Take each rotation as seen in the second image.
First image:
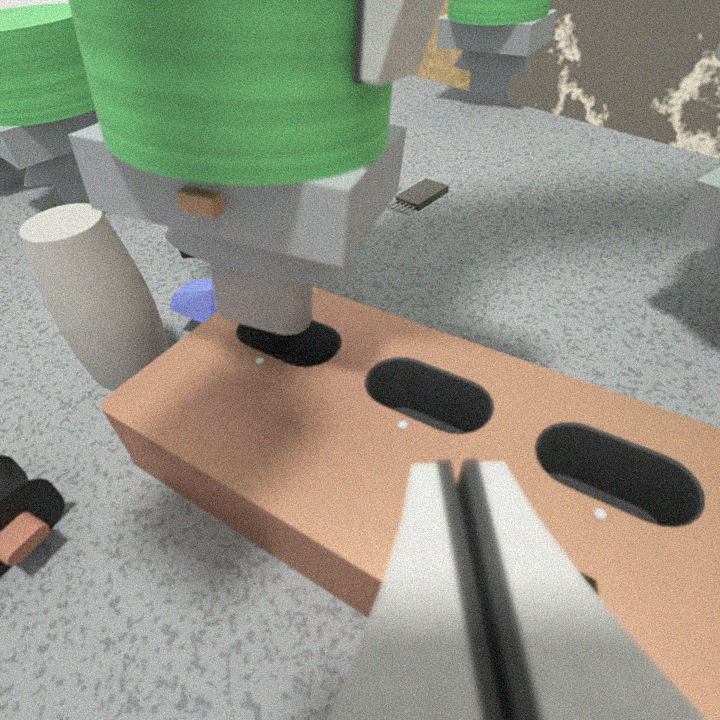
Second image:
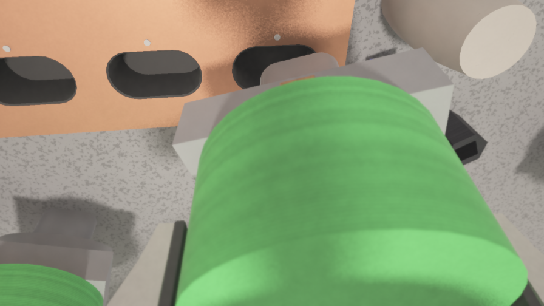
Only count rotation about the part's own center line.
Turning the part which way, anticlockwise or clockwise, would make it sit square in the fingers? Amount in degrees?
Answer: Clockwise, 14 degrees
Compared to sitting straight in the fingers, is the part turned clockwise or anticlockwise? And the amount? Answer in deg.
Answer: Anticlockwise, 14 degrees
